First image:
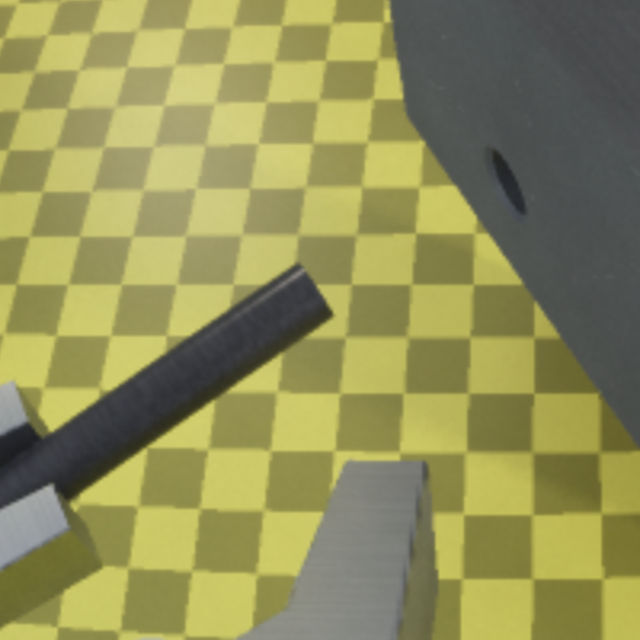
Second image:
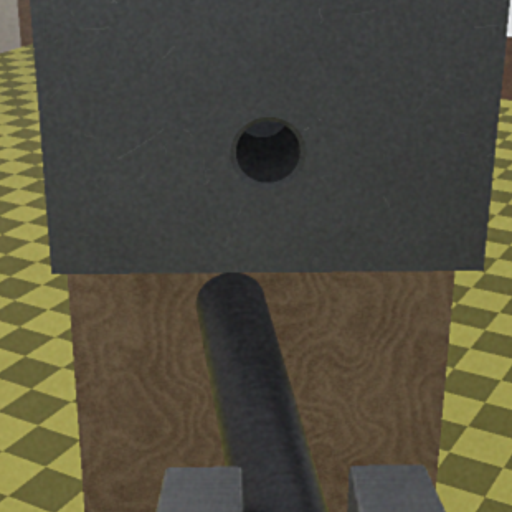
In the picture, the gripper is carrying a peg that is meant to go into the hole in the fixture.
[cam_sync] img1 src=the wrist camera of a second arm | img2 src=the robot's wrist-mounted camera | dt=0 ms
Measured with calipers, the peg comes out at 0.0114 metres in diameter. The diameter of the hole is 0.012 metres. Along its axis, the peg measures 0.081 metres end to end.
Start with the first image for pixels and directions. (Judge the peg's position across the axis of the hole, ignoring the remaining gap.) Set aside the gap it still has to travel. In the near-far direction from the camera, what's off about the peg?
It's too far from the camera.

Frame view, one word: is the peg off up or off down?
down

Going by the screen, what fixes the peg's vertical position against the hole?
Bring it higher

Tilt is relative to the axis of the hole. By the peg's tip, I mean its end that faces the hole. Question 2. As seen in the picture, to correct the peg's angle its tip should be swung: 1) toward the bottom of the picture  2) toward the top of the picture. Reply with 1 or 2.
1
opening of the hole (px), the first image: [505, 184]
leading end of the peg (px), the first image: [315, 289]
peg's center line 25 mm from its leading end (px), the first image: [194, 372]
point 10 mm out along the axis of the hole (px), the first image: [451, 210]
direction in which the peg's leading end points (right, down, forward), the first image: [0.78, -0.55, 0.28]
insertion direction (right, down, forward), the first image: [0.85, -0.43, 0.30]
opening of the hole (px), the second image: [268, 153]
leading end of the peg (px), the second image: [230, 302]
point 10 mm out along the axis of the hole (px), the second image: [270, 171]
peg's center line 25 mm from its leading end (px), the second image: [251, 391]
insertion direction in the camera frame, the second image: [-0.02, -0.41, 0.91]
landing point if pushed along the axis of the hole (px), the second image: [228, 226]
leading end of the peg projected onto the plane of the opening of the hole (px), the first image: [487, 205]
